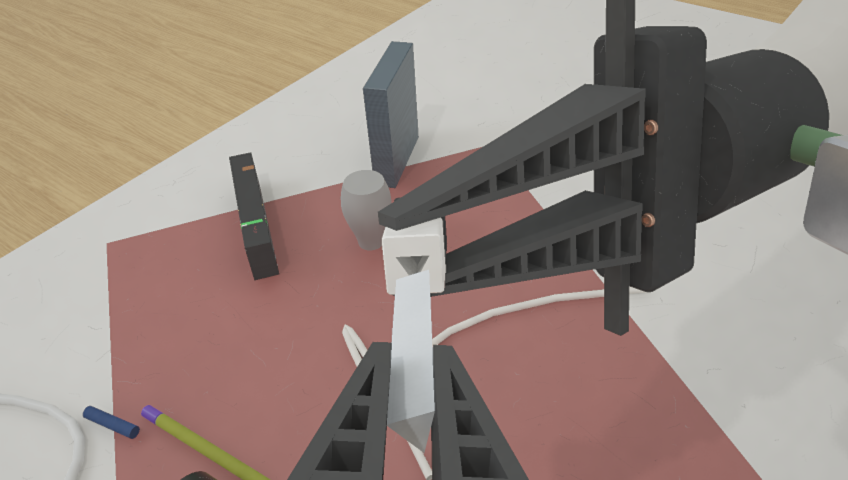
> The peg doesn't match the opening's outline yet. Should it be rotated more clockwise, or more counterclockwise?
It should be rotated more clockwise.
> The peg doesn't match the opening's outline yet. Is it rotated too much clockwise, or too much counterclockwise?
It's rotated too much counterclockwise.
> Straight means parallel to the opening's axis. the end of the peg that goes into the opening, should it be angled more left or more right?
right
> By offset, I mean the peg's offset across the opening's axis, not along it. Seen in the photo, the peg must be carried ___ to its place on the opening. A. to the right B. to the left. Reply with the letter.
B
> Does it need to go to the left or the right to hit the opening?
left
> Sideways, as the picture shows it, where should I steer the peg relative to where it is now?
Further left
